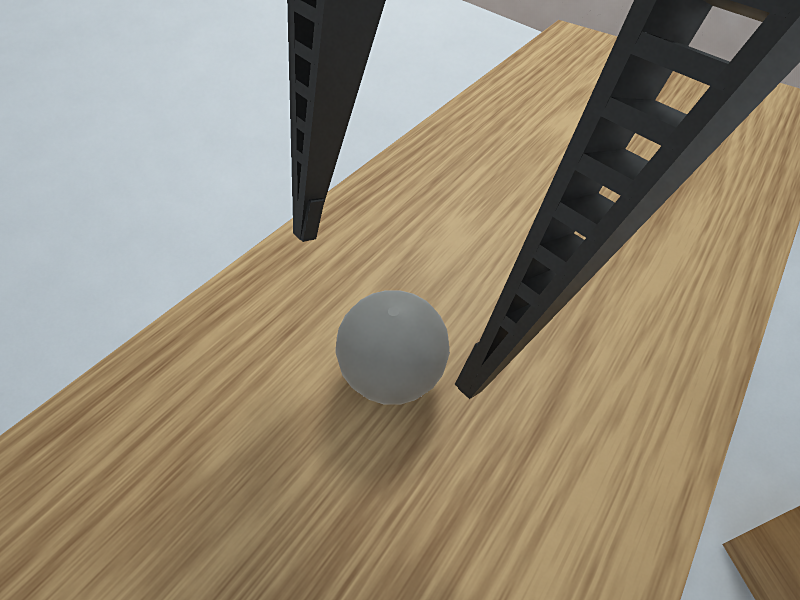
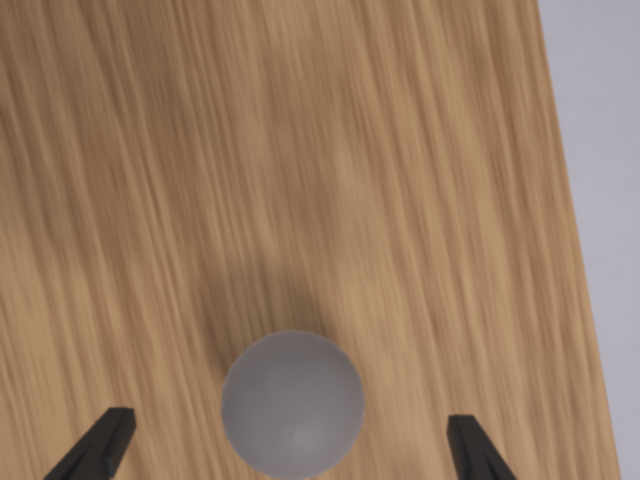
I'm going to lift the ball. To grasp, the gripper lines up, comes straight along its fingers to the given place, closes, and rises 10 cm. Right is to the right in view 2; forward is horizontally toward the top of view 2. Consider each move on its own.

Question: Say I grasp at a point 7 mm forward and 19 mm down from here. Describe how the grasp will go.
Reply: It slips out of the fingers as they lift.

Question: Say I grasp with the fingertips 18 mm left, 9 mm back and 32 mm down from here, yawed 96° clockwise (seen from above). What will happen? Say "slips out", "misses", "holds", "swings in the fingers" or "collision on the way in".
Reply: slips out

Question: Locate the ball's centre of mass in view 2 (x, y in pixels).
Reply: (293, 402)

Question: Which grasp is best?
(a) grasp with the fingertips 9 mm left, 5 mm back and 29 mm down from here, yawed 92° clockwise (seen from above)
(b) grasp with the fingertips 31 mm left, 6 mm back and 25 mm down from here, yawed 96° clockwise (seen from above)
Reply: (a)
